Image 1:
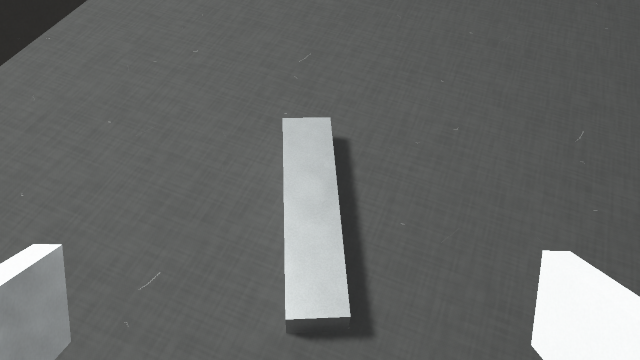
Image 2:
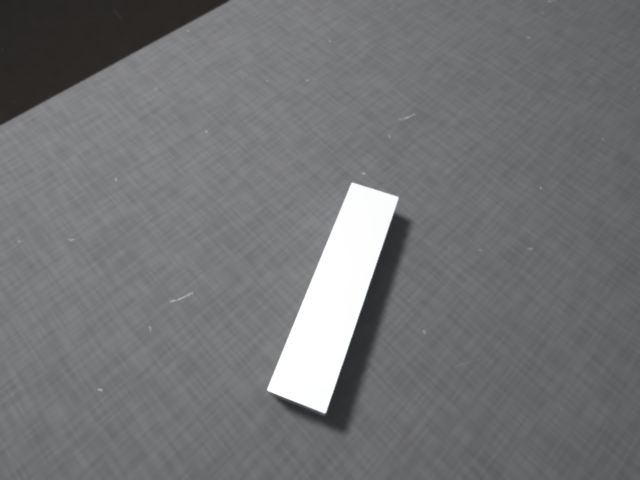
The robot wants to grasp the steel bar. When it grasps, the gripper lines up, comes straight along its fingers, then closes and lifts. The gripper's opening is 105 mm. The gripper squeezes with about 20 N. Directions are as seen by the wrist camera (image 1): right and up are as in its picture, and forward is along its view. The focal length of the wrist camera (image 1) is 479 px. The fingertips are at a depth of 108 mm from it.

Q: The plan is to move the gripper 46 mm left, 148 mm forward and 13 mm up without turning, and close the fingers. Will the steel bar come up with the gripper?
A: No

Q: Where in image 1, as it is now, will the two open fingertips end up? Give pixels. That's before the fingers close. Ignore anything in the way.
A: [128, 203] and [325, 206]

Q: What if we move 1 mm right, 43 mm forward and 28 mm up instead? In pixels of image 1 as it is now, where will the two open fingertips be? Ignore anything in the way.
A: [144, 169] and [477, 175]

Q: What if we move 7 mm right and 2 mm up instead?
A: [99, 283] and [565, 288]

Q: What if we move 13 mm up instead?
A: [68, 235] and [535, 241]

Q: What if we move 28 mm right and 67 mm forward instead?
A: [241, 249] and [528, 252]

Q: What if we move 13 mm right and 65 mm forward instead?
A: [200, 249] and [490, 253]
